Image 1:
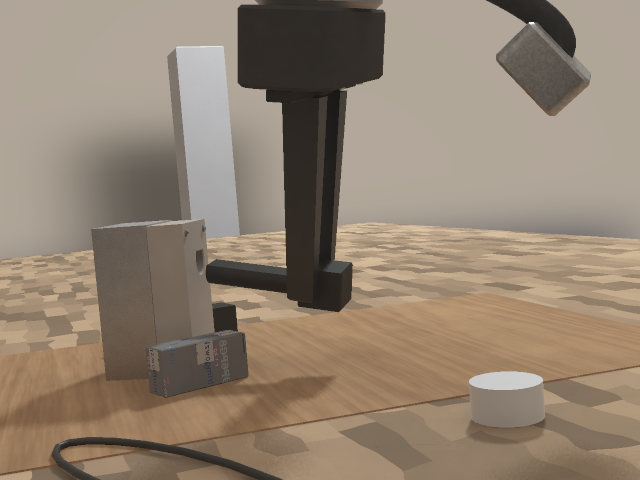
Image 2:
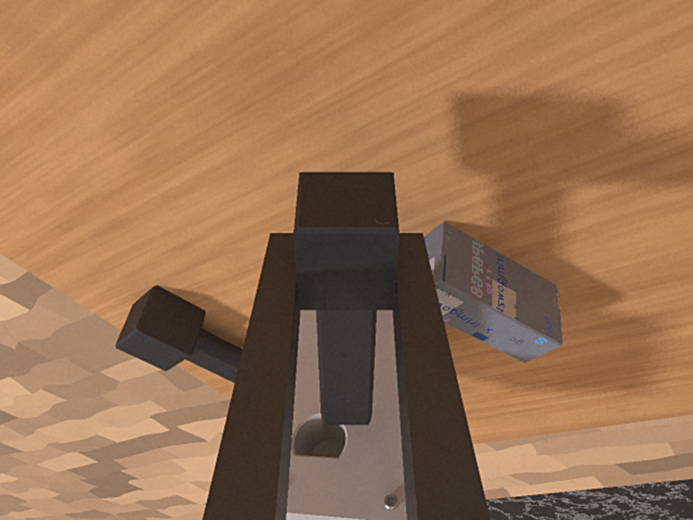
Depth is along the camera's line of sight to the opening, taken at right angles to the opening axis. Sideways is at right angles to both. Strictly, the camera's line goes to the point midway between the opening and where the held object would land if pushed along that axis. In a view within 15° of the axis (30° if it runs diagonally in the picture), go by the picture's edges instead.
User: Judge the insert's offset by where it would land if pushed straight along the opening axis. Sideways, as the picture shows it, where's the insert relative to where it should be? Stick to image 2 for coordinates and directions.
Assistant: Too far right

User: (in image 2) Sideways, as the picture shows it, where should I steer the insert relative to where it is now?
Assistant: Further left

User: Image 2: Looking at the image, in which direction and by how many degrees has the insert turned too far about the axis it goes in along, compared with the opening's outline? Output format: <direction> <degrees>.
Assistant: counterclockwise 9

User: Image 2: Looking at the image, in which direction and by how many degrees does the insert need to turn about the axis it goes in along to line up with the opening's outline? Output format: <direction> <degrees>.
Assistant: clockwise 9

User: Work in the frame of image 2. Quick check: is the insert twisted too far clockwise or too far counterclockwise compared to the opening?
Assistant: counterclockwise

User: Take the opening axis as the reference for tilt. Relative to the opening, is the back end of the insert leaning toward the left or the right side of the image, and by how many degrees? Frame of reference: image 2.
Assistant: Toward the right side, 14 degrees

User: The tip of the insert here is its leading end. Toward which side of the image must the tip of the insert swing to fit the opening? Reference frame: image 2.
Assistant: Right

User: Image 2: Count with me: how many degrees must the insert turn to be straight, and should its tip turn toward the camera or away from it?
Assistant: 2 degrees, away from the camera.
